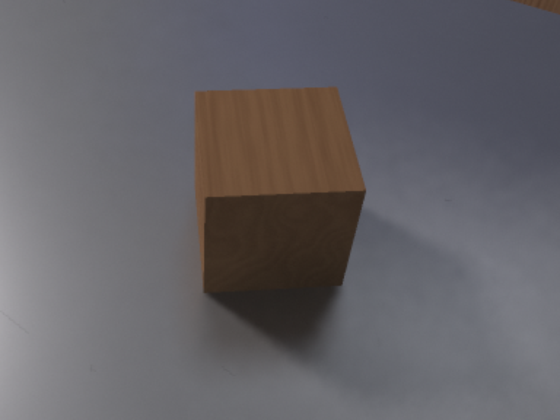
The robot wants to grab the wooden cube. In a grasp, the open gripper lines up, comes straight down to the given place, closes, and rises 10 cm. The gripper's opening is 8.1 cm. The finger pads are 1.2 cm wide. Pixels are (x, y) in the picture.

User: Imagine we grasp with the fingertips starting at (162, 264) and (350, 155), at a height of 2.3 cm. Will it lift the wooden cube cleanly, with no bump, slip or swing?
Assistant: Yes.
